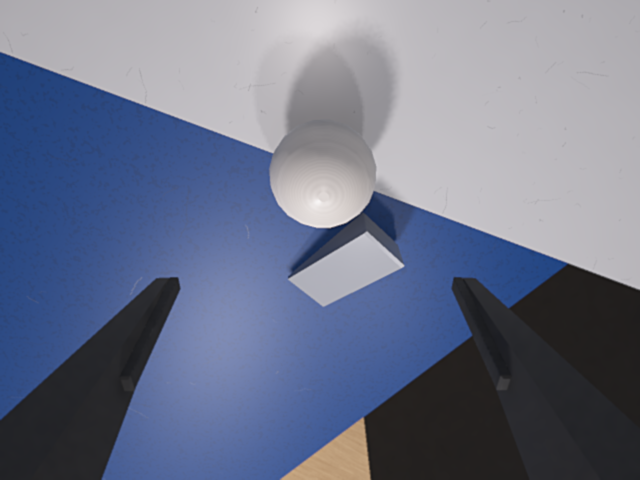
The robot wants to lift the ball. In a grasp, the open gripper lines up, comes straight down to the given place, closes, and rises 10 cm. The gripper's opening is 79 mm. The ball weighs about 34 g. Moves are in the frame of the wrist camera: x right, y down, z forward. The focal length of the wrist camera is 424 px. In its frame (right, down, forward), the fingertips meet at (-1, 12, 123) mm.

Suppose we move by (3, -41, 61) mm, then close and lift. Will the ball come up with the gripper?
Yes

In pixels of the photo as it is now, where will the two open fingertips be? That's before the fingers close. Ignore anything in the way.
(232, 173) and (414, 174)

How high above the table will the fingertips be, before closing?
29 mm

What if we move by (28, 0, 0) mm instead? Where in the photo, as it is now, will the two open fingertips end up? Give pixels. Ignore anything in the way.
(277, 282) and (548, 282)

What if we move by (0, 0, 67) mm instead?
(229, 267) and (405, 267)
